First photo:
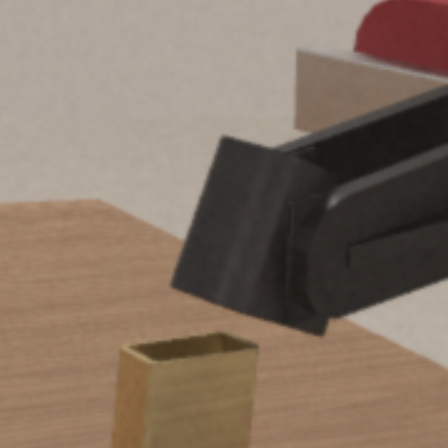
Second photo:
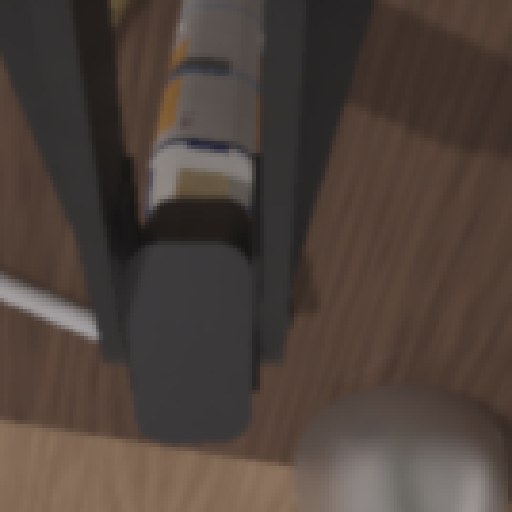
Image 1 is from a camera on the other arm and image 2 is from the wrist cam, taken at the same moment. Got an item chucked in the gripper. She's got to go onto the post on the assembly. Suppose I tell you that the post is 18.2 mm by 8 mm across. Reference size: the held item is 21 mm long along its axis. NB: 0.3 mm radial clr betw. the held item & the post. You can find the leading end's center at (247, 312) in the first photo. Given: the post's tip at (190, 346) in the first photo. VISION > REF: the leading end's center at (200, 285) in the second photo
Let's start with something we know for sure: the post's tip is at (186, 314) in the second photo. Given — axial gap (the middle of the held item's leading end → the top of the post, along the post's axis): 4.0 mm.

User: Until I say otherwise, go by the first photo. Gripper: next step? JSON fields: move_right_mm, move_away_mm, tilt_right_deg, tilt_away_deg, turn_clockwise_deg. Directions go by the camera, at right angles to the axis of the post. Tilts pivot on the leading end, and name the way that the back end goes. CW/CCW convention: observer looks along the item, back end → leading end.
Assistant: {"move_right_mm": -7.1, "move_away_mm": -4.4, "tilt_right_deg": -13, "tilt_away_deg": -14, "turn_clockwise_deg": 9}
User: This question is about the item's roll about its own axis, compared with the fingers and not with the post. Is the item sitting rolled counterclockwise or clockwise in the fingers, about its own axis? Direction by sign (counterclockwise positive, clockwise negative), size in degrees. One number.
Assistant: 0
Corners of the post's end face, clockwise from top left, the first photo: (116, 345), (226, 329), (263, 347), (151, 364)
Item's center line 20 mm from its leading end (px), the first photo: (295, 171)
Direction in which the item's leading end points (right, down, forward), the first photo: [-0.33, 0.94, -0.12]
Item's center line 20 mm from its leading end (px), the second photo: (191, 343)
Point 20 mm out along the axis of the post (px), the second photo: (175, 419)
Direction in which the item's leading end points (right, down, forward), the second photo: [0.00, -0.50, 0.87]
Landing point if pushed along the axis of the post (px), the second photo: (202, 266)
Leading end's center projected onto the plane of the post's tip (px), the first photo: (244, 341)
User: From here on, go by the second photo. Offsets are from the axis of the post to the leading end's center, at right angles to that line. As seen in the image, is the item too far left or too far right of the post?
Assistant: Too far right
